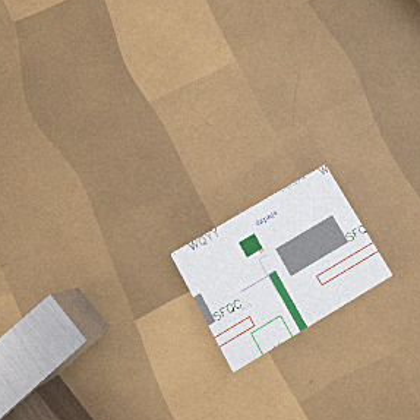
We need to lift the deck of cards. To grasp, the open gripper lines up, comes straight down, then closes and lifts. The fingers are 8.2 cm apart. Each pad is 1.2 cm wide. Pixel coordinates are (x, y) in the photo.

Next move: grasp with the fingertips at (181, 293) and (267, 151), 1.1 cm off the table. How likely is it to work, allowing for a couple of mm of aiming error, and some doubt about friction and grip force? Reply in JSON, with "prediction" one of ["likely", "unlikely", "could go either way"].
{"prediction": "unlikely"}
